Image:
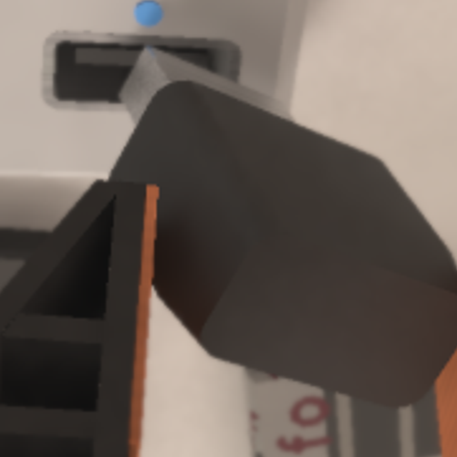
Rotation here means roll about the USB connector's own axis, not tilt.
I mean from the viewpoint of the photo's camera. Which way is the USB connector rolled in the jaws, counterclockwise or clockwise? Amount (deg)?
23° clockwise
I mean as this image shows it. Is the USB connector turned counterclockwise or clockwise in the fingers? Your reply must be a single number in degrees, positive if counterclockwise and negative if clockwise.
-23
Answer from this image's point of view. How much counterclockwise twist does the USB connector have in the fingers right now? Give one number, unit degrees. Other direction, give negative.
-23
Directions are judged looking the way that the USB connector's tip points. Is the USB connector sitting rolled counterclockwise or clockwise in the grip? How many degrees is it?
23° clockwise
